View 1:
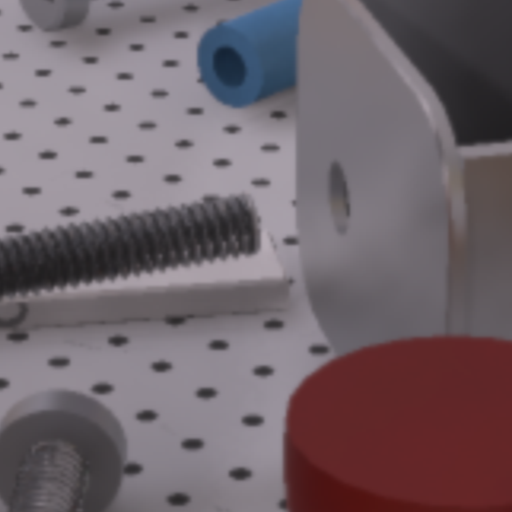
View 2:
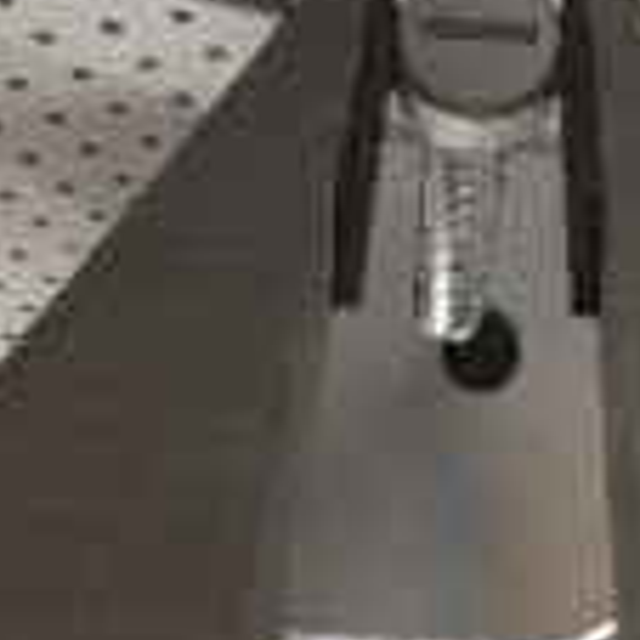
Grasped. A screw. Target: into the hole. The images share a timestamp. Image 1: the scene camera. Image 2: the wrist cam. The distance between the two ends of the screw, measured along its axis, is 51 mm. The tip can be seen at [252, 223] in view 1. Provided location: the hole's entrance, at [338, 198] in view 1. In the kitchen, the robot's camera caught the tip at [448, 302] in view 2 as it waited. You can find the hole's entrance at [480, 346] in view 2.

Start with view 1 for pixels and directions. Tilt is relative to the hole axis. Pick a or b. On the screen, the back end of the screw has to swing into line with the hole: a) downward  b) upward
b

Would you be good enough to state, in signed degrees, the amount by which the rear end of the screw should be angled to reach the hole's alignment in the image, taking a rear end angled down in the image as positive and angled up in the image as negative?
-4.1°

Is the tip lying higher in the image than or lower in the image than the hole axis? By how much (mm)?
lower, 2 mm

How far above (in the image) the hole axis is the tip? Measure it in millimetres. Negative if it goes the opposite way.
-2

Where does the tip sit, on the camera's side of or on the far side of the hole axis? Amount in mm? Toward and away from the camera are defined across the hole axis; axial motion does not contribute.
camera's side, 4 mm

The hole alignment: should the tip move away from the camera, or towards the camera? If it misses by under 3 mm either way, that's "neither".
away
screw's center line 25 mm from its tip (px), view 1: [47, 260]
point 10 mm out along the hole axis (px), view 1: [260, 206]
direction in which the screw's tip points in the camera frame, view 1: [0.93, -0.16, 0.34]
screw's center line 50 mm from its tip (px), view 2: [478, 35]
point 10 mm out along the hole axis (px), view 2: [488, 312]
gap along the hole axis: 12 mm
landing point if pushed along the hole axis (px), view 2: [440, 344]
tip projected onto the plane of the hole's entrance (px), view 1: [348, 213]

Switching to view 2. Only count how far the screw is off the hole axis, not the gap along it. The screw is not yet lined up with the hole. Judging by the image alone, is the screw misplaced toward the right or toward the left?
Toward the left

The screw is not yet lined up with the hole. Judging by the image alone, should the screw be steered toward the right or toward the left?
Toward the right
